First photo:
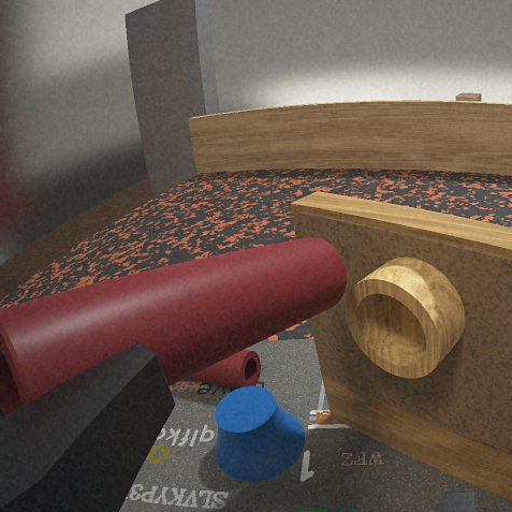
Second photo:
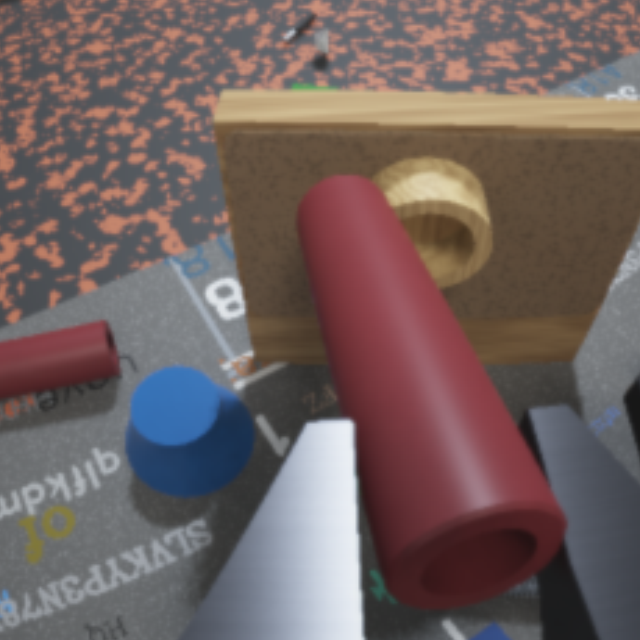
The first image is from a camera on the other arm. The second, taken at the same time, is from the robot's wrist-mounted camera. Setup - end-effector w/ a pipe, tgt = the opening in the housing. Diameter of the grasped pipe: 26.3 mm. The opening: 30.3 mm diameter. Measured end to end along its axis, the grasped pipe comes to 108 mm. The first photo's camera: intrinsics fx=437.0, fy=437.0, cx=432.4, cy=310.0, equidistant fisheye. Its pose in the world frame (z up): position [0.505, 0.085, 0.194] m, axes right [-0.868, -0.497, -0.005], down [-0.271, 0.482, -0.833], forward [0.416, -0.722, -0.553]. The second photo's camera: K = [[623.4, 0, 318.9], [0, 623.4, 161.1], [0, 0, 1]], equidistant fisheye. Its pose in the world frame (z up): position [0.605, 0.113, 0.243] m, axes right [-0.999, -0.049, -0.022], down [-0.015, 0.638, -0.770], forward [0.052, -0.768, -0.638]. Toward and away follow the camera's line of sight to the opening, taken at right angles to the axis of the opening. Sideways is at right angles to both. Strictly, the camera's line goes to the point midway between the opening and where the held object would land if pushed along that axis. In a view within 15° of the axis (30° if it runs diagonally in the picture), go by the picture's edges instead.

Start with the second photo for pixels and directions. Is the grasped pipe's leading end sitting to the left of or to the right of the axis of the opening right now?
Left

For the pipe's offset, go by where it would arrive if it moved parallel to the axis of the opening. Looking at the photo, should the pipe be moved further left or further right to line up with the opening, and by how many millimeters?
Further right, 23.6 mm

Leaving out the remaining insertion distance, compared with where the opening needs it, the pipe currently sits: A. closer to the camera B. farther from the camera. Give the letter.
A

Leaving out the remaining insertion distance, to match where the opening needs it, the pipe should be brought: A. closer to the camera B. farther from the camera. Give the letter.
B

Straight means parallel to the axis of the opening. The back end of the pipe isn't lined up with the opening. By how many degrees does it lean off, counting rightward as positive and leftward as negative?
+12.5°

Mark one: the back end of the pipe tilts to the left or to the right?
right

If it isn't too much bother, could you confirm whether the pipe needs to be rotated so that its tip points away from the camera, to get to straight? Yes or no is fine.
No

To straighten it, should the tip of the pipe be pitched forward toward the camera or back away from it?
The tip should be pitched forward toward the camera.
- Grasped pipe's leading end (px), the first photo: (314, 274)
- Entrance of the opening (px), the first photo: (389, 331)
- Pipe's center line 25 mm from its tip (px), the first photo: (270, 288)
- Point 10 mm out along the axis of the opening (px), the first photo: (373, 346)
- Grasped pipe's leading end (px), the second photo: (343, 219)
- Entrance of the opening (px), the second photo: (426, 248)
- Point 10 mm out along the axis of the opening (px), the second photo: (428, 273)
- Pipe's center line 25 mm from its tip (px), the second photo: (361, 264)
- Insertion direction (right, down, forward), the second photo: [0.05, -0.64, 0.77]
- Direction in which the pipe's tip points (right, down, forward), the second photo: [-0.14, -0.35, 0.92]
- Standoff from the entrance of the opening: 8.2 mm
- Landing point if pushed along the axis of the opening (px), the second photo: (344, 198)
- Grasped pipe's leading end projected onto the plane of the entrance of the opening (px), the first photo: (329, 265)

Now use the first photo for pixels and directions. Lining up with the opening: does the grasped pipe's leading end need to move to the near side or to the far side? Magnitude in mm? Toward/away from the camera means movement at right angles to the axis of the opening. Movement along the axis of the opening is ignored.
4.8 mm to the near side

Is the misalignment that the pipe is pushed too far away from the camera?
Yes
